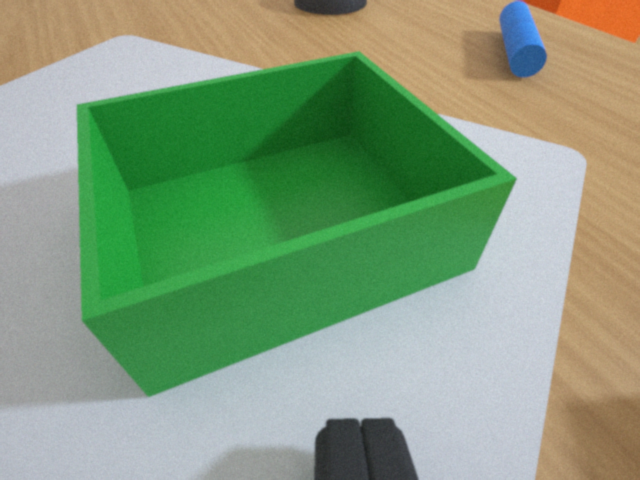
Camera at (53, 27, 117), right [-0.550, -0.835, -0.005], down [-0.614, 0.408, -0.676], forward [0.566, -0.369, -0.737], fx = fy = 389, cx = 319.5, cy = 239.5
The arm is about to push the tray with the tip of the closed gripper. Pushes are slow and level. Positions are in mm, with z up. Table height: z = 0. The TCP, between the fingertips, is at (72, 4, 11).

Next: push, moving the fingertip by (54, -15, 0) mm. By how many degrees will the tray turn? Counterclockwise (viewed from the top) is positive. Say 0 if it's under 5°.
0
